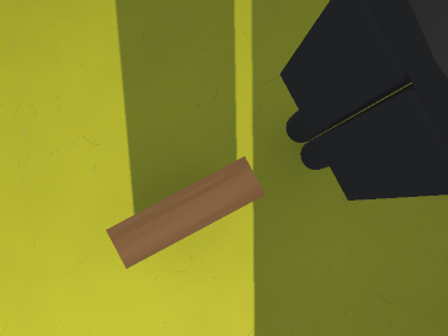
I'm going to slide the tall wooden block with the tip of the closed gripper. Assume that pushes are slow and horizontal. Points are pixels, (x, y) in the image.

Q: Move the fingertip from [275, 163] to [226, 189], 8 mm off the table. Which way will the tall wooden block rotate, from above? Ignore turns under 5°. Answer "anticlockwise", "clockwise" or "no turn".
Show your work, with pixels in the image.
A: In the image, it goes mostly left.
The center of mass is at [186, 211].
The push's line passes through the center of mass.
Pushing left, through the center of mass, slides it with almost no turn.
Answer: no turn
